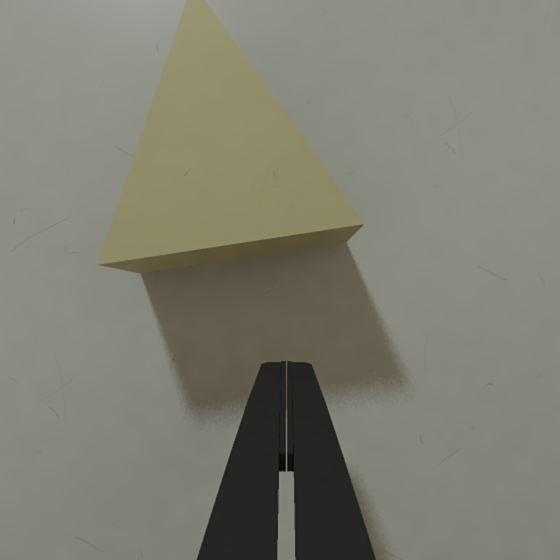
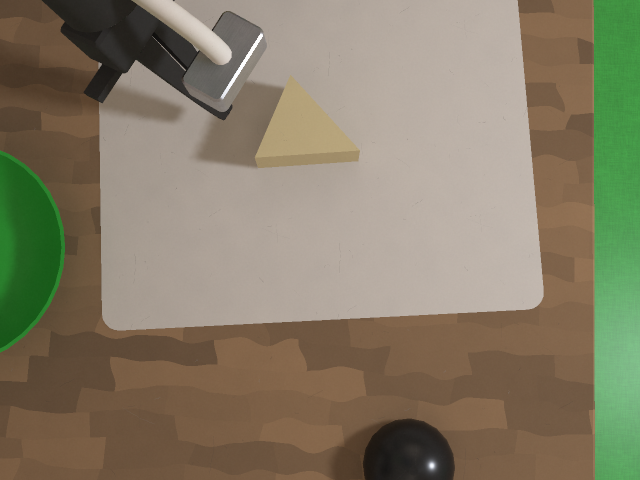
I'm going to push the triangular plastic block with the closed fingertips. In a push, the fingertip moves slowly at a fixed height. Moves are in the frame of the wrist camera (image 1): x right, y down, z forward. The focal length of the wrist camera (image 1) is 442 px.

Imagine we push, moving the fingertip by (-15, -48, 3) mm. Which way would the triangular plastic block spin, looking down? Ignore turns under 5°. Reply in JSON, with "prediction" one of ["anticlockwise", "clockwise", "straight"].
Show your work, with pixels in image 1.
The push goes from (286, 368) to (234, 204).
In image 1, it goes mostly up.
The center of mass is at (226, 174). Projected to the push's height, it's at (221, 164).
The push's line passes through the center of mass.
Pushing up, through the center of mass, slides it with almost no turn.
Answer: {"prediction": "straight"}
